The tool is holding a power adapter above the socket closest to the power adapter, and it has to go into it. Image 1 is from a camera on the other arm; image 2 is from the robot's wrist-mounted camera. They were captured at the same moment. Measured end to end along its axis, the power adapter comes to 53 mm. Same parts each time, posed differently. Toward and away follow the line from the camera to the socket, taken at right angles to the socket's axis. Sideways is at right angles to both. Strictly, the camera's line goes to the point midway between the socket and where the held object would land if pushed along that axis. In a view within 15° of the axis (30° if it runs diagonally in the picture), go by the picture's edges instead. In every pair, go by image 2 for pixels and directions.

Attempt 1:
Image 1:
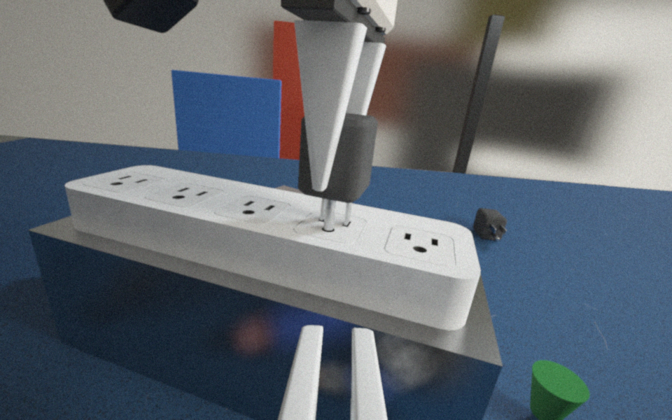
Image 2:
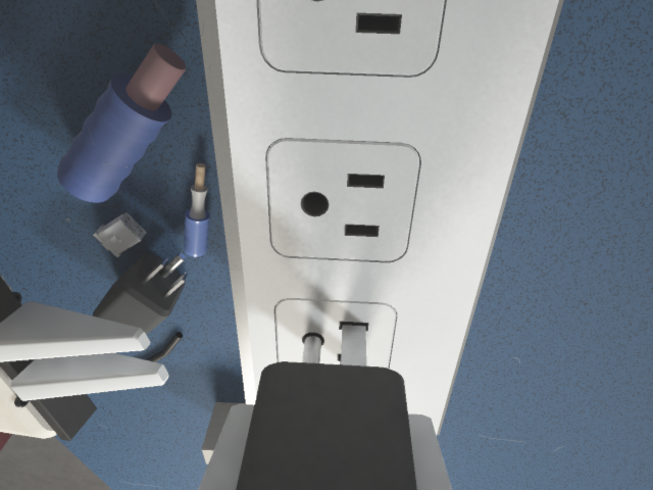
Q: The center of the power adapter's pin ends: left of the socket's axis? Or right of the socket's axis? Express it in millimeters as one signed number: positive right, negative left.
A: 0
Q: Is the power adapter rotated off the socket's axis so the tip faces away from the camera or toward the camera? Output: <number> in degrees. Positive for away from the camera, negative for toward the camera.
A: 0.0
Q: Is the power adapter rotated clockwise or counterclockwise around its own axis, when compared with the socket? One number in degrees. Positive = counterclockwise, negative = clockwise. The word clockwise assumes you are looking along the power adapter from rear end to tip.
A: 0.0
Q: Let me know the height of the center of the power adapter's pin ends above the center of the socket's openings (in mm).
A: 0

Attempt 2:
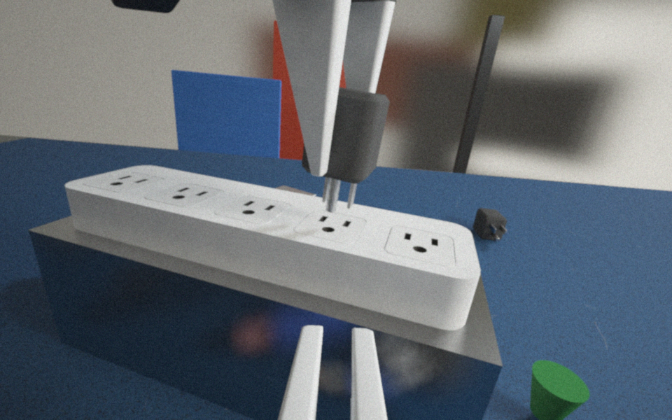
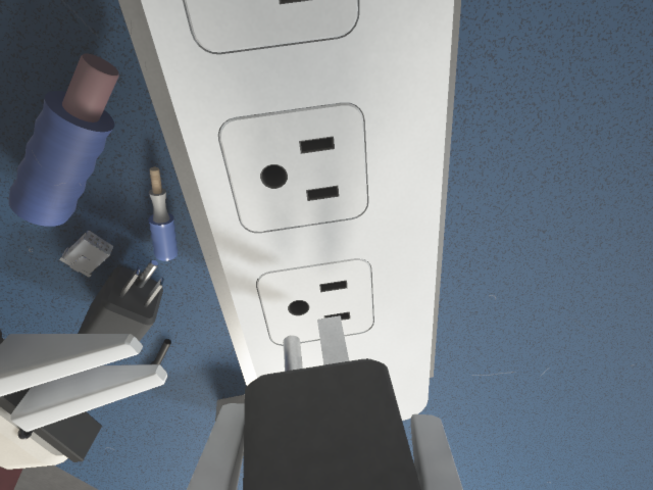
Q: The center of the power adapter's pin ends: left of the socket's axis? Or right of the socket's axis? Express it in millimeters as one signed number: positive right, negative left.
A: -3
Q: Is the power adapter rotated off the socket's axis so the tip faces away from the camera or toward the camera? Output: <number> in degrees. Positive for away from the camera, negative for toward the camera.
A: -3.6
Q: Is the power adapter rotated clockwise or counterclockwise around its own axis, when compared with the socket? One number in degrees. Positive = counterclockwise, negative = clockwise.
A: -0.4
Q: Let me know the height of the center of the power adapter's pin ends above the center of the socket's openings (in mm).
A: 11

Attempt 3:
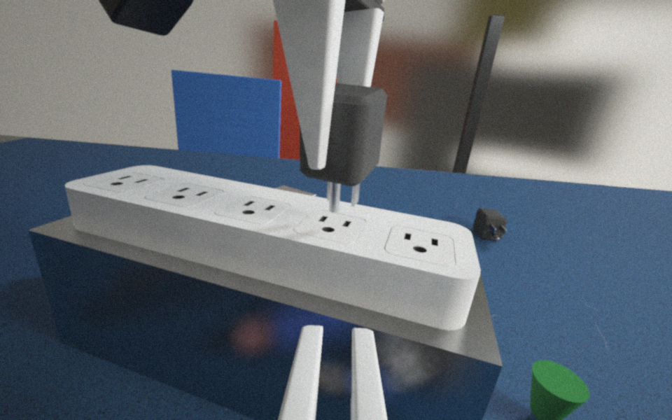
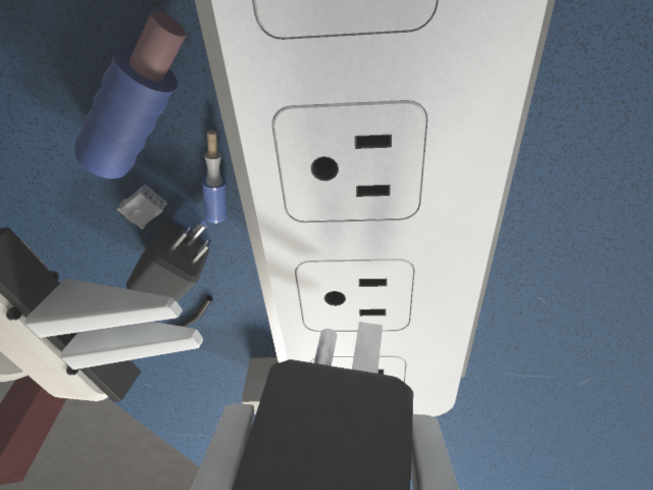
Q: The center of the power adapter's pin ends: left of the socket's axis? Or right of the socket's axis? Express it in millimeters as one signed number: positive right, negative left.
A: -1
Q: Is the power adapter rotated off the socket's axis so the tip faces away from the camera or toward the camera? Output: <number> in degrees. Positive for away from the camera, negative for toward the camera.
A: -0.1
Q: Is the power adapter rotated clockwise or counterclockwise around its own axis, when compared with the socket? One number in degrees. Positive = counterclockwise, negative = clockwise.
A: -4.9
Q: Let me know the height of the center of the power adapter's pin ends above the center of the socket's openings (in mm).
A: 11

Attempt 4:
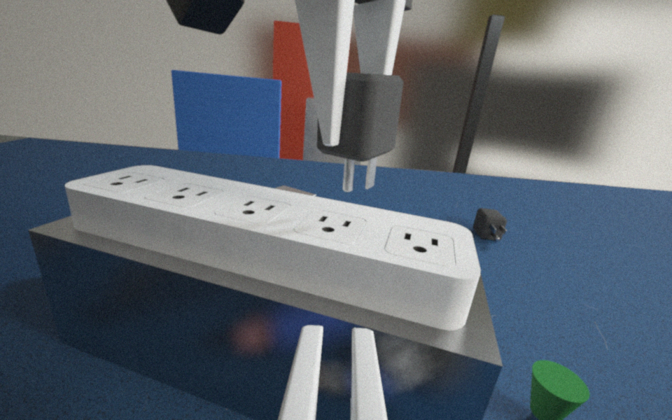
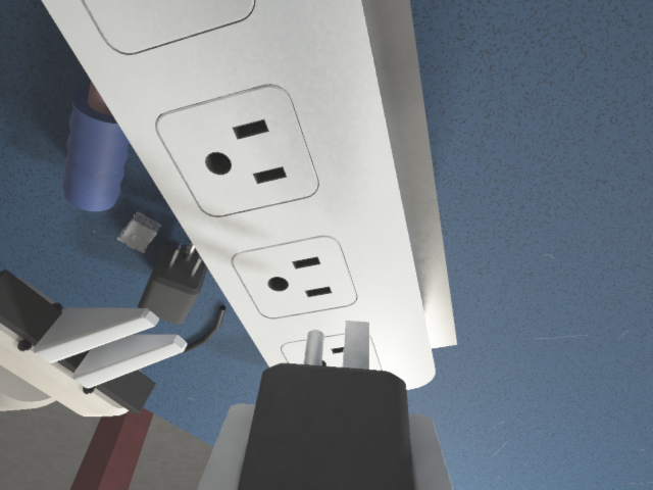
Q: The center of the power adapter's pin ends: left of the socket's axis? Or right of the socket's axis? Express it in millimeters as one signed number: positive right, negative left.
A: 13
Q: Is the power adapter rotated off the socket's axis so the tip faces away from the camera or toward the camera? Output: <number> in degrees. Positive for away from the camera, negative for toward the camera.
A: 0.4
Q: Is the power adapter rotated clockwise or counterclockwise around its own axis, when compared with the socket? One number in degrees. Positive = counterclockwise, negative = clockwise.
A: -16.7
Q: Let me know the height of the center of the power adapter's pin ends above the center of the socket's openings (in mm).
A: 18

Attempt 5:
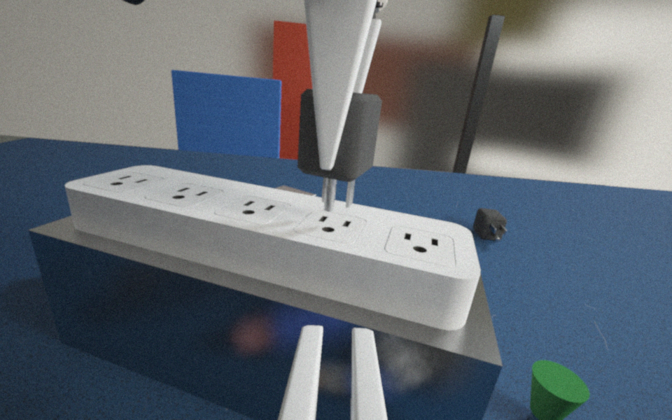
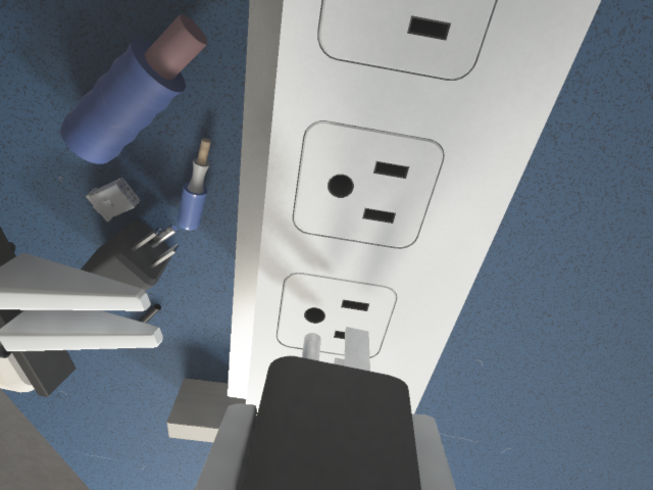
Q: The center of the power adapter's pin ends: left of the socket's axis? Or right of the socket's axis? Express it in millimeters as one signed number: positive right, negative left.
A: 0
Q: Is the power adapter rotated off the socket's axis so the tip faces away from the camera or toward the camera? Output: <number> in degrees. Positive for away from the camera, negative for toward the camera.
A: 0.0
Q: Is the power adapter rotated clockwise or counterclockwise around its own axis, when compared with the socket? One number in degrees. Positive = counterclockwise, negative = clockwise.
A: -4.1
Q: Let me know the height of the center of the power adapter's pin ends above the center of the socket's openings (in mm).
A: 10

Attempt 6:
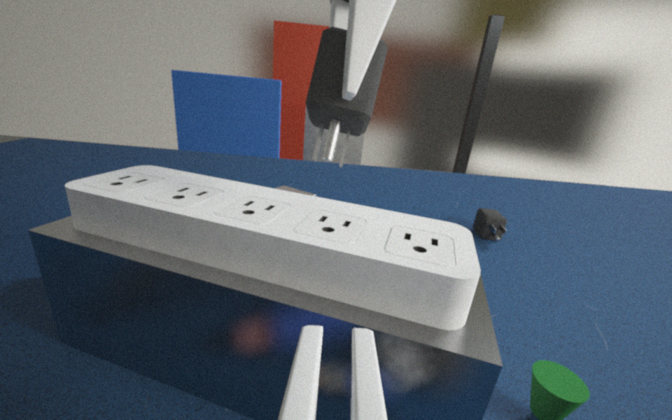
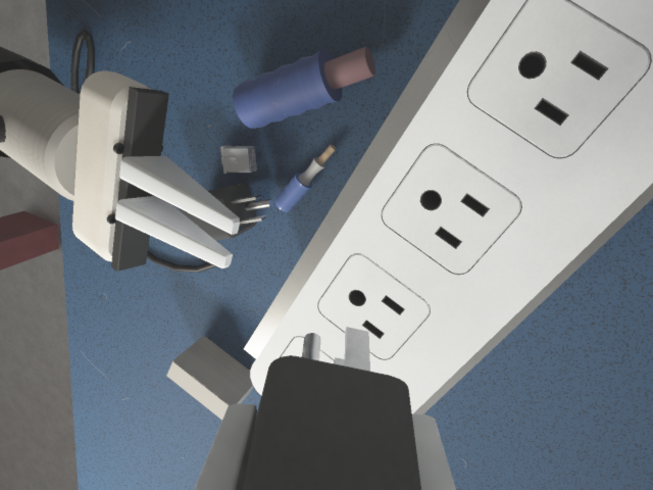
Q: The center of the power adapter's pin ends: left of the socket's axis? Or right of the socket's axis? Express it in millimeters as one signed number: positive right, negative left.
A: -4
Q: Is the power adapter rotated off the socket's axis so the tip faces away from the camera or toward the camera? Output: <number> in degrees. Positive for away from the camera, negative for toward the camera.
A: -3.5
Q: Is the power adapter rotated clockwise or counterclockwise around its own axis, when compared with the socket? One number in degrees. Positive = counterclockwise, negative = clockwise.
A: 14.2
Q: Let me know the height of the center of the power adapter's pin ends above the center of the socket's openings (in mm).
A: 32
